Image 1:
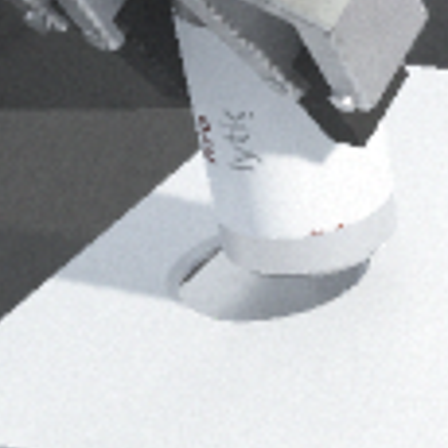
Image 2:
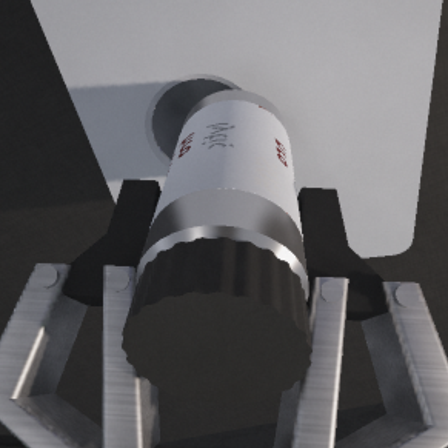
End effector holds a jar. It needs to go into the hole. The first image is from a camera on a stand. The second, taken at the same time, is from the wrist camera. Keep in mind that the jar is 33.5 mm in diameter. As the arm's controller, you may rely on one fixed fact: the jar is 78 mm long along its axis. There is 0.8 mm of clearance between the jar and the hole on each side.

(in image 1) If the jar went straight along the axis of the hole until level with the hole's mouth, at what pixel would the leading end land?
(318, 277)
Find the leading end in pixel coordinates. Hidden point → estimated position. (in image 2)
(234, 138)
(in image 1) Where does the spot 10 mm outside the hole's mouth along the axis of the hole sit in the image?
(260, 224)
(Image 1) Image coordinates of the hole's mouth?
(268, 269)
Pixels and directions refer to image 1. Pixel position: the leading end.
(312, 240)
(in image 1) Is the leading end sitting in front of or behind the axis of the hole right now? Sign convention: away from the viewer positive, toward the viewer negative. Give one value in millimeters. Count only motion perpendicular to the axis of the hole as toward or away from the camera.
-6.4
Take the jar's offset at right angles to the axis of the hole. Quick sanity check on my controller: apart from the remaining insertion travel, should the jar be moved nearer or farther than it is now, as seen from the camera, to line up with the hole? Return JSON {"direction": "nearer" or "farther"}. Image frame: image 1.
{"direction": "farther"}
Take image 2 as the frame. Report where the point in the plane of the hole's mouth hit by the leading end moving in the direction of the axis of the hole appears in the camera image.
(235, 126)
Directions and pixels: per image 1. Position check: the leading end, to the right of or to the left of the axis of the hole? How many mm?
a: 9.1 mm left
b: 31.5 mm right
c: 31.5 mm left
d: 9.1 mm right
d
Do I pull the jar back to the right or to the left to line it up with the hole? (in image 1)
left
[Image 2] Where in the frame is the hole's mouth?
(202, 131)
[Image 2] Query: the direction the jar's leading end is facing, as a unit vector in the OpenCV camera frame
[0.08, -0.60, 0.79]
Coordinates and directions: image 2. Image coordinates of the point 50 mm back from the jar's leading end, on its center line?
(225, 243)
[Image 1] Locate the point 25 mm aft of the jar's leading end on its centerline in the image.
(290, 125)
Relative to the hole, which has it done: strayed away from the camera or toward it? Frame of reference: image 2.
toward
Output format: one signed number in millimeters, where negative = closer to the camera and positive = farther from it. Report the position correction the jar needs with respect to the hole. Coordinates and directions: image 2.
2.8
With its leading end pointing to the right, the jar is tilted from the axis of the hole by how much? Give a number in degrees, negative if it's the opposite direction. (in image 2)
1.9
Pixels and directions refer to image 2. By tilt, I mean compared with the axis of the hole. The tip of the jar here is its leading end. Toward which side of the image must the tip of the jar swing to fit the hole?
Left
